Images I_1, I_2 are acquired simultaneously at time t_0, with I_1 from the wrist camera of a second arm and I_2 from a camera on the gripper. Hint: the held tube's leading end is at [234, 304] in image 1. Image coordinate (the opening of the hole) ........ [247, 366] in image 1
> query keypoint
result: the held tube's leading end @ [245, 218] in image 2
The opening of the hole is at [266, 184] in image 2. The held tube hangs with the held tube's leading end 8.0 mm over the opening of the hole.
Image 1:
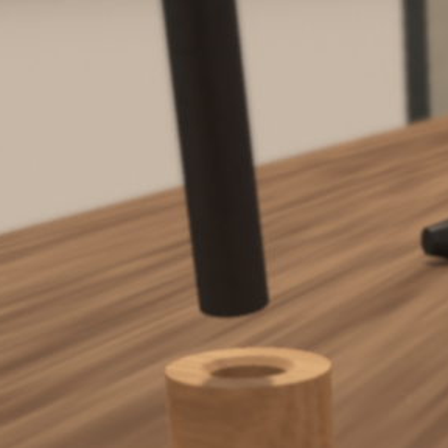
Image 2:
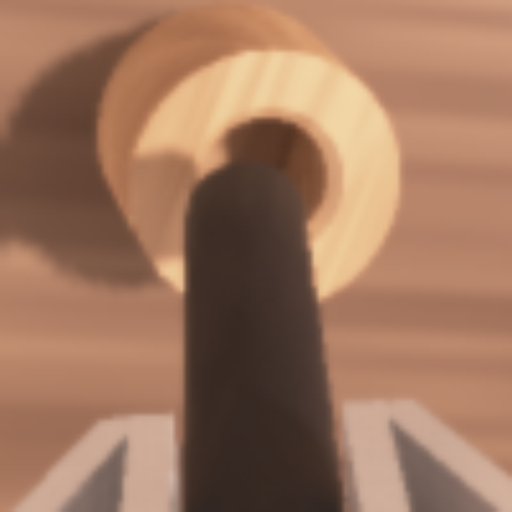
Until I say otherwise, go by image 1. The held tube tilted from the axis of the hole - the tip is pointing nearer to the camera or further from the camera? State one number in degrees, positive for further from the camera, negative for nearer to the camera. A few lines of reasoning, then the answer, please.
If it were straight, the held tube would be seen about 79° from end-on
It's seen about 69° from end-on
Its back end leans 79 - 69 = 10° nearer to the camera, so its tip points further from the camera
Answer: 10
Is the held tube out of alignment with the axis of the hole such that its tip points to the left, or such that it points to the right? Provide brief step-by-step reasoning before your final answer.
Tip at [234, 304]
30 mm back along its center line: [204, 47]
If it were straight, that would be at [221, 41]
The difference has a component of 17.0 px to the left
At about 9.05 px/mm, that's 17.0 / 9.05 = 1.9 mm
Its back end leans asin(1.9 / 30) = 4° that way, so its tip points to the right
Answer: right
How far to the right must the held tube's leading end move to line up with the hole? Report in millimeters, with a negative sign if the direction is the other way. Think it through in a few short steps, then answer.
Tip at [234, 304], hole at [247, 366]
Gap along the axis ≈ 8.0 mm
Pushed straight in, it lands at [237, 373]
Its miss has a component of 10.4 px to the left
Scale that way ≈ 8.65 px/mm
Offset = 10.4 / 8.65 = 1.2 mm
Answer: 1.2
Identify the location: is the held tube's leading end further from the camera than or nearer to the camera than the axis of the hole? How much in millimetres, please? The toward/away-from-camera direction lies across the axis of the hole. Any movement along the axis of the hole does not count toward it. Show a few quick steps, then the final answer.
Image 1: tip at [234, 304], hole at [247, 366]
Image 2: tip at [245, 218], hole at [266, 184]
Let g be the gap along the axis, d the offset away from image 1's camera, and s the offset to the right in image 1
s ≈ -1.2 mm
In image 1 it looks 7.1 mm out along the axis: 0.97 g + 0.24 d = 7.1
In image 2 it looks -2.5 mm across the axis (right is positive): 0.96 d - 0.29 s = -2.5
Solving: g = 8.1 mm, d = -3.0 mm
Answer: 3.0 mm nearer
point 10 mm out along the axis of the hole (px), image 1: [243, 282]
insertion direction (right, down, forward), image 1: [0.05, 0.99, 0.09]
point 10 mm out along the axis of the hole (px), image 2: [298, 228]
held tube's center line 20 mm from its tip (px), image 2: [252, 319]
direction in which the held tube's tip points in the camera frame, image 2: [-0.06, -0.34, 0.94]
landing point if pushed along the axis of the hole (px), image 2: [222, 184]
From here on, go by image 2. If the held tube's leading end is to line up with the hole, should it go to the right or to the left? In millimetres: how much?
3.2 mm right
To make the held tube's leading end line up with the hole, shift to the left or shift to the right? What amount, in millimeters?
3.2 mm right
